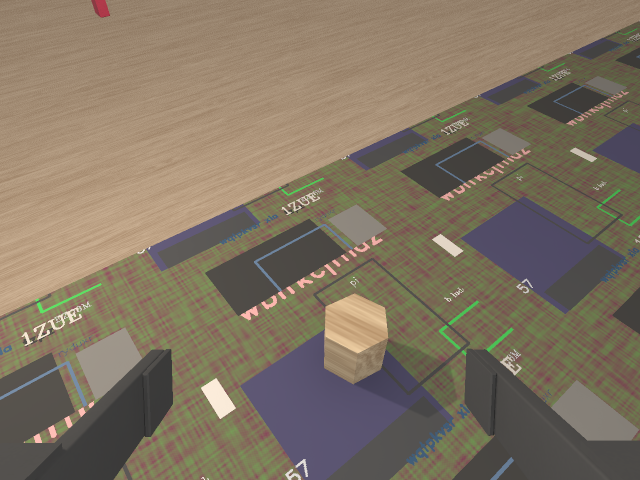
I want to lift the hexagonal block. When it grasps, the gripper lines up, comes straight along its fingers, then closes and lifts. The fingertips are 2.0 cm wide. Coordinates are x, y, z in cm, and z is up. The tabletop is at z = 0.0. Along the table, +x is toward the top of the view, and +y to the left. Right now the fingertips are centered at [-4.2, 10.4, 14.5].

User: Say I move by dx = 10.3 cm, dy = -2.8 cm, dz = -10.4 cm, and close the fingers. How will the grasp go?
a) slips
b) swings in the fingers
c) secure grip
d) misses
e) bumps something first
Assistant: c
